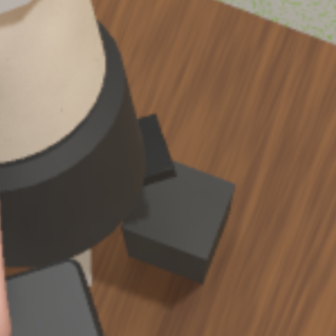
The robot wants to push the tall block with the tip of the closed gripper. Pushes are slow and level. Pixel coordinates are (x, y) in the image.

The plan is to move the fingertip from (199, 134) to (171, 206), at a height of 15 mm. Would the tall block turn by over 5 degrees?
Yes
